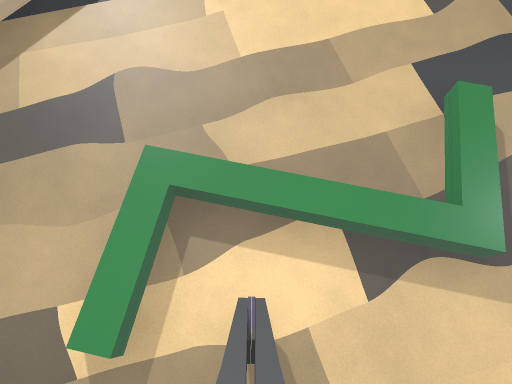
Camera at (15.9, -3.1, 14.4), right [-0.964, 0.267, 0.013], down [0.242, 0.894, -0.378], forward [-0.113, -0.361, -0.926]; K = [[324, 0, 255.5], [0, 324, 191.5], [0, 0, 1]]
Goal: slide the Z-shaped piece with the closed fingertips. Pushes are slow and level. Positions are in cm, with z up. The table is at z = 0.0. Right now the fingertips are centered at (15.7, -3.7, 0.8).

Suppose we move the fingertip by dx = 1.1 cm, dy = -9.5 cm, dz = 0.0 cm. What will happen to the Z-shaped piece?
It slides, and turns clockwise by about 20° (seen from above).

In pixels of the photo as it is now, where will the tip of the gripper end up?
(179, 119)

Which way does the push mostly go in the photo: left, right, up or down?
up

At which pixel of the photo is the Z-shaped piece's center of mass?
(312, 200)

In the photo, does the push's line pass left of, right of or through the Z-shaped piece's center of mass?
Left of it

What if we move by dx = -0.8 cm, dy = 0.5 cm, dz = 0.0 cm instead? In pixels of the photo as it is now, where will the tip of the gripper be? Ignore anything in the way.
(274, 316)

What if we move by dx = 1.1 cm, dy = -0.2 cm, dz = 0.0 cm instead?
(222, 310)
